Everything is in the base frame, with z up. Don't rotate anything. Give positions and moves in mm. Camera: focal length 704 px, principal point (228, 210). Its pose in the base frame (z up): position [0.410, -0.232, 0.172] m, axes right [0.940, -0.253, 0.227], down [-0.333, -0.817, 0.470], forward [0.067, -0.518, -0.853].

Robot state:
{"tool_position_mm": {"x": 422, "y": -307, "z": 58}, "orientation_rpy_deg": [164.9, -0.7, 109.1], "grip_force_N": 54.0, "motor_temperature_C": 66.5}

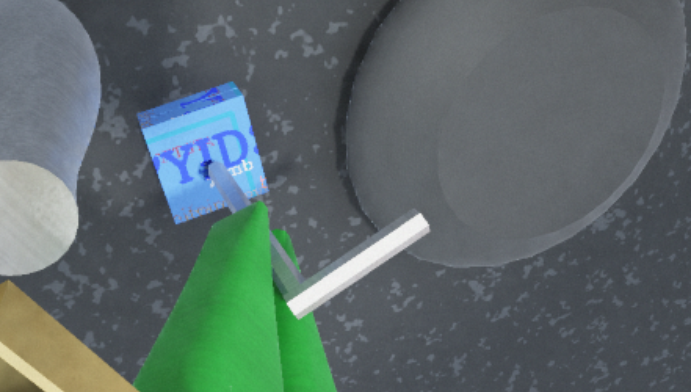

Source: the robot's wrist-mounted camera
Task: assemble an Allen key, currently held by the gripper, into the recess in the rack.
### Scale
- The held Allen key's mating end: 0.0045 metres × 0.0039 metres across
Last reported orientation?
[164.9, -0.7, 109.1]

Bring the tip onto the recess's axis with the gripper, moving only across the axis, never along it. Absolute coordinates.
{"x": 420, "y": -307, "z": 58}

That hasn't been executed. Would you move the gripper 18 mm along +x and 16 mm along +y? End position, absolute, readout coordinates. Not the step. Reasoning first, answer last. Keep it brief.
Now at {"x": 422, "y": -307, "z": 58}
Move by {"x": 18, "y": 16, "z": 0}
x: 422 + 18 = 440
y: -307 + 16 = -291
z: 58 + 0 = 58
Final answer: {"x": 440, "y": -291, "z": 58}
